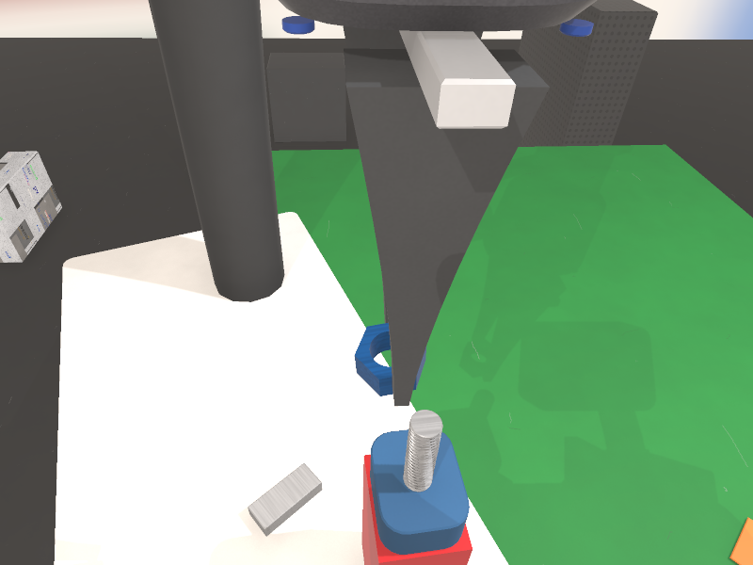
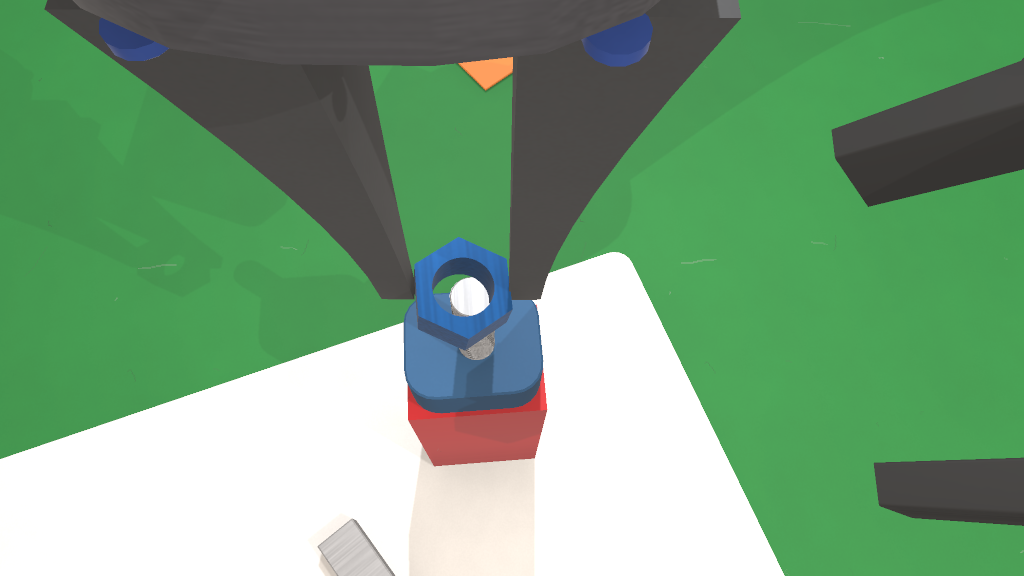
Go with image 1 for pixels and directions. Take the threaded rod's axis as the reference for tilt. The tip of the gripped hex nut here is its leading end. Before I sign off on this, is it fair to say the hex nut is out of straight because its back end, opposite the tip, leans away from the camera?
No

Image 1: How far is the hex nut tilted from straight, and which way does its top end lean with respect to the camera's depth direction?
8 degrees, top end toward the camera

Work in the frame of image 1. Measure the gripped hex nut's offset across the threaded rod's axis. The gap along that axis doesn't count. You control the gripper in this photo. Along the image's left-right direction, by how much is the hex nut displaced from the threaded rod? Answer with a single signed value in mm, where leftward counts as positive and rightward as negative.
+14 mm
